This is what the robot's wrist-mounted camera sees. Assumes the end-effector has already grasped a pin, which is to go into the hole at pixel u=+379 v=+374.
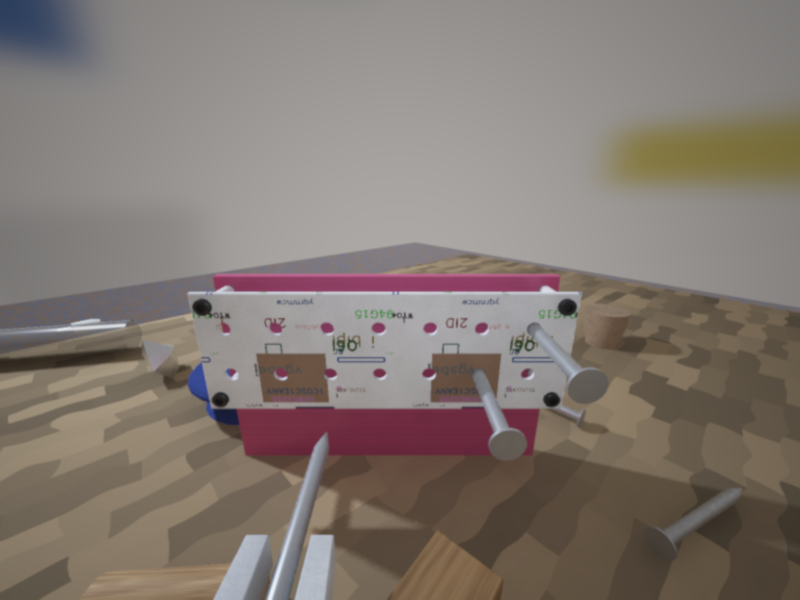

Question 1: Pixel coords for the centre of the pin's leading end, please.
(326, 433)
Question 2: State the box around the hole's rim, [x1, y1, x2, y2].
[372, 368, 386, 380]
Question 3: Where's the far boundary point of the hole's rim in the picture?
(378, 380)
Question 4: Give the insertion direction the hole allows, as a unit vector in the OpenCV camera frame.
[0.00, -0.31, 0.95]
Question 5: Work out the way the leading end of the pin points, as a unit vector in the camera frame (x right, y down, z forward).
[0.00, -0.32, 0.95]
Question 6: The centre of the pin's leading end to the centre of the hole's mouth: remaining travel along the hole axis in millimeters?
21.8 mm
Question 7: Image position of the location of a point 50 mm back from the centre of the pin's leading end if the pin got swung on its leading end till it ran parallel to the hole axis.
(281, 585)
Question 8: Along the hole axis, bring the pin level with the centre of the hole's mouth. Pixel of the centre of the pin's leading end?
(336, 397)
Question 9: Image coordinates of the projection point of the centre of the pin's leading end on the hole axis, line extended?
(376, 406)
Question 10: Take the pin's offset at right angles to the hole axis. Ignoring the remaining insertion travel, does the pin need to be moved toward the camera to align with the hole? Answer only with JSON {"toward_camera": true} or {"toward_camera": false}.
{"toward_camera": true}
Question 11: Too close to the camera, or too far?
Too far.
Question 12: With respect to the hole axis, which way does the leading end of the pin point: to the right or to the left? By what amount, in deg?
right, 0.1°
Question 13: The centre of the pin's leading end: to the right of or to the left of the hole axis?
left
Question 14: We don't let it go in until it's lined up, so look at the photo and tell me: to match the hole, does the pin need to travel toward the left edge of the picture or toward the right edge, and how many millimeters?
Toward the right edge, 15.9 mm
